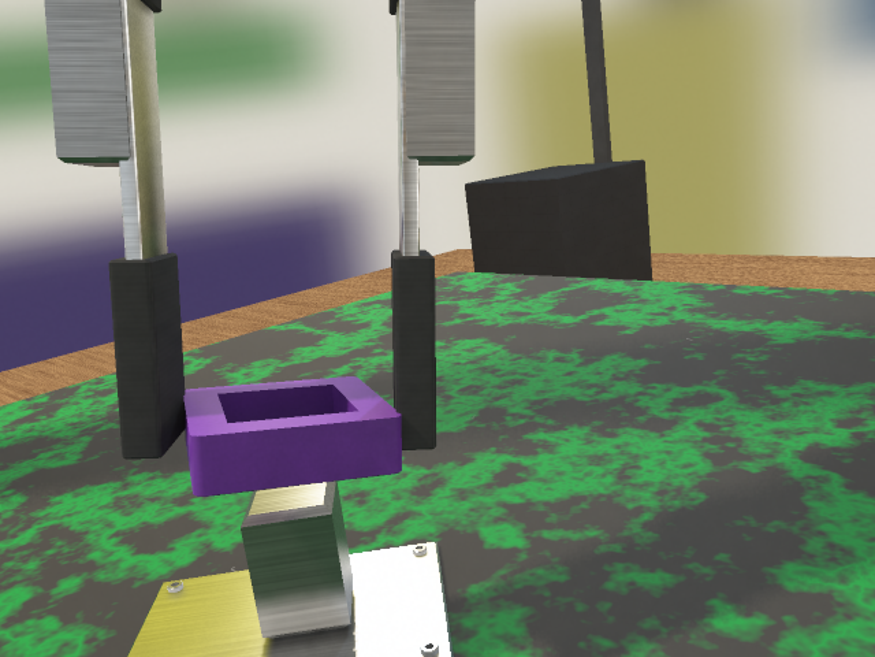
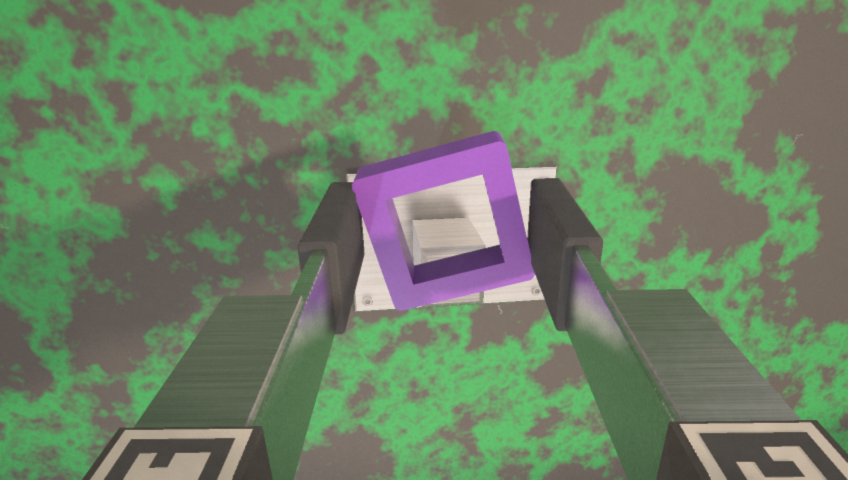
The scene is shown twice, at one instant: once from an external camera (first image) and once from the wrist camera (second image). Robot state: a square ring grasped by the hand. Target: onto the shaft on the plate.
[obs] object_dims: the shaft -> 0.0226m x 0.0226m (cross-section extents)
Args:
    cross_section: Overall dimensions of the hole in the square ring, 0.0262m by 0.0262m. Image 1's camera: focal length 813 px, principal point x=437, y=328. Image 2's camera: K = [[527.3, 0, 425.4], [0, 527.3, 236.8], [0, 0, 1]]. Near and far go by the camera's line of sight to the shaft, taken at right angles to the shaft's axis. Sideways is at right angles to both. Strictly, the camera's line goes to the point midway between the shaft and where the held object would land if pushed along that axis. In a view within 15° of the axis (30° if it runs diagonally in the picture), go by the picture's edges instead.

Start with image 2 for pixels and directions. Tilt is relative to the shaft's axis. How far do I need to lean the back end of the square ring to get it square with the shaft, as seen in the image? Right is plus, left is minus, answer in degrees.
8°
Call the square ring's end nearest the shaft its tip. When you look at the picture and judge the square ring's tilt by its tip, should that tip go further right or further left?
The tip should go further left.
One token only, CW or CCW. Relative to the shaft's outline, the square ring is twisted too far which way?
CCW
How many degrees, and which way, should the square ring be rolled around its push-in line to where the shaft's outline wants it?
15° clockwise.
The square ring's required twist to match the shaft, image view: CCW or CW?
CW
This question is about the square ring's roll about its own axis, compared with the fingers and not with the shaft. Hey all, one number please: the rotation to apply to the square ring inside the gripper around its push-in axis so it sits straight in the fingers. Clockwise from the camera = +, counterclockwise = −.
14°
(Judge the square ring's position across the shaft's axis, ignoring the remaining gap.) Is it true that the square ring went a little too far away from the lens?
No
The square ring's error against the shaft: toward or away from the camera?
Toward
